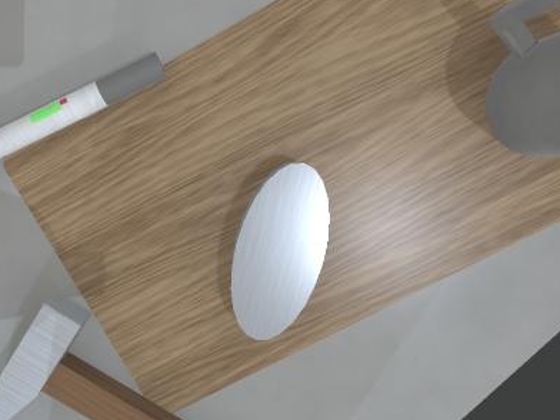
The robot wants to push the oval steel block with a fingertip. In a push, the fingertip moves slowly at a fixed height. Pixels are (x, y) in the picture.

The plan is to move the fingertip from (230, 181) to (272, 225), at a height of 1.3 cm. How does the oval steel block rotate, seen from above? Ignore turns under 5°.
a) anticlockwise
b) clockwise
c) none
b
